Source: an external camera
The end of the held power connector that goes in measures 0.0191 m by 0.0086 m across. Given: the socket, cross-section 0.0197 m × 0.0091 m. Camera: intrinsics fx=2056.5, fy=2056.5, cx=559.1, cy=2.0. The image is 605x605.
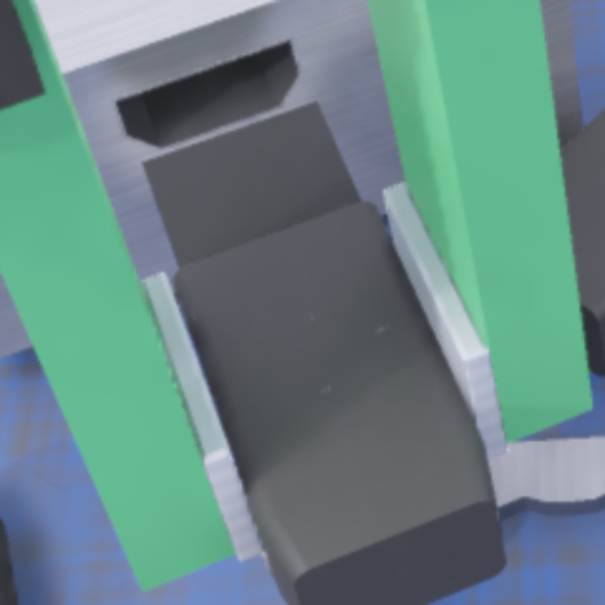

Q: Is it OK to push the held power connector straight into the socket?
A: Yes. It's lined up and straight, so guide it straight in.

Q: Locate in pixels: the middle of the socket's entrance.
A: [212, 99]

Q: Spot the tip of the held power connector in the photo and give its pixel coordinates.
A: [237, 156]

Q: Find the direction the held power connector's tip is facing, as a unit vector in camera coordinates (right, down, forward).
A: [-0.38, -0.62, 0.69]

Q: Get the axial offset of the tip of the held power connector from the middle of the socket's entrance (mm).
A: 9

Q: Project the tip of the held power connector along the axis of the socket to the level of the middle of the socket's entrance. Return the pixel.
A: [213, 98]

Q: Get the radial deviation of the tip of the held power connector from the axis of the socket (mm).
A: 0
